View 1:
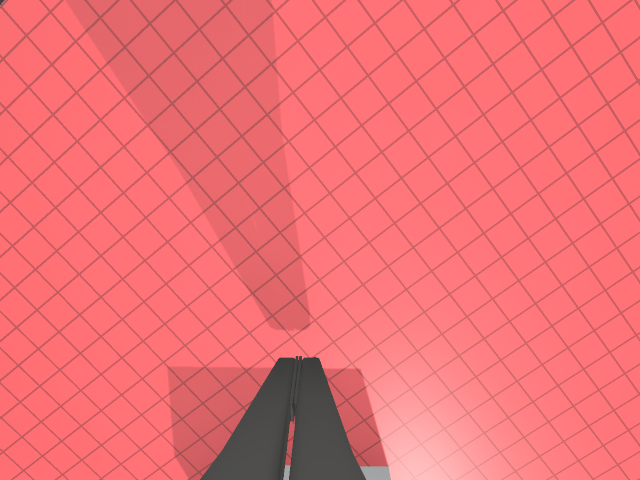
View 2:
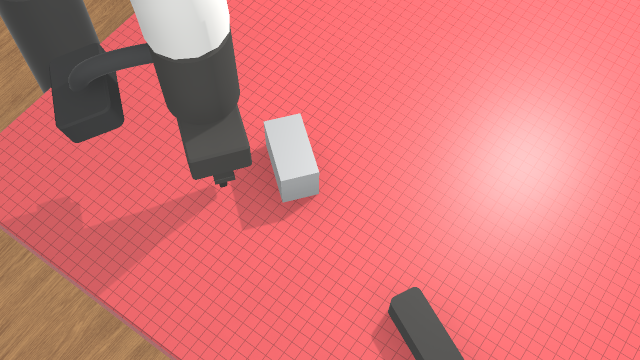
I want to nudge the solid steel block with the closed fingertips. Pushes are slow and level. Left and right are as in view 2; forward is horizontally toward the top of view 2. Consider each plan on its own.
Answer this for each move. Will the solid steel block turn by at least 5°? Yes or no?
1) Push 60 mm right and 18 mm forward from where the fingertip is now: No
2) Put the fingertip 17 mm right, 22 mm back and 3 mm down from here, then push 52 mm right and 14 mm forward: Yes
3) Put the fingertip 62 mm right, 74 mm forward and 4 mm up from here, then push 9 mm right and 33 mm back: Yes
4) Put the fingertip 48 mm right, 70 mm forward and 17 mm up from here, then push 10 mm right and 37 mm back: No
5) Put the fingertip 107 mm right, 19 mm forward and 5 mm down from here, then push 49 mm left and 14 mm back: Yes
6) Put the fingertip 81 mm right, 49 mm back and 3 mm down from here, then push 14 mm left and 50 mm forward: No
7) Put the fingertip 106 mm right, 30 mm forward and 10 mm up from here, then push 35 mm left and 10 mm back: No
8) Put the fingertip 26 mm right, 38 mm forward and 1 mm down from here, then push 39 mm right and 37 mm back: Yes
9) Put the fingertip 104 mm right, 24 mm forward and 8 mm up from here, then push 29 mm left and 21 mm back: Yes
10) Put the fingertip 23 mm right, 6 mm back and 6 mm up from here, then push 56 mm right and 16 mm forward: Yes
